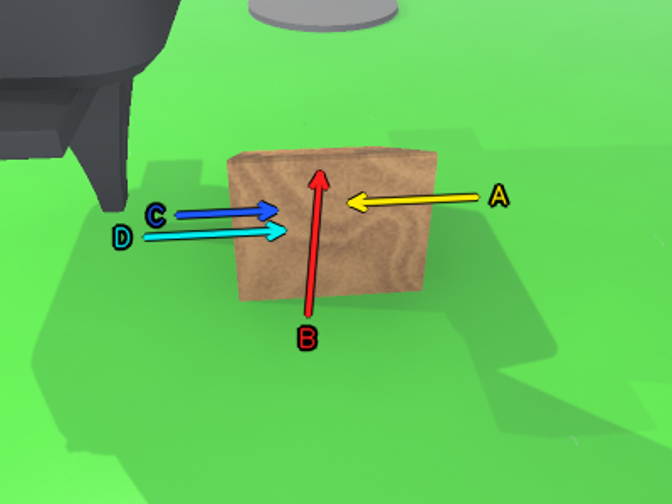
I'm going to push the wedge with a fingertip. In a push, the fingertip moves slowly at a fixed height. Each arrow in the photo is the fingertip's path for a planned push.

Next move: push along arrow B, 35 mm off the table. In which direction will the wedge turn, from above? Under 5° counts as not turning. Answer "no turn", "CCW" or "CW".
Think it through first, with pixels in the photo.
The push goes from (308, 314) to (320, 173).
In the photo, it goes mostly up.
The center of mass is at (323, 195). Projected to the push's height, it's at (323, 137).
The push's line passes through the center of mass.
Pushing up, through the center of mass, slides it with almost no turn.
Answer: no turn
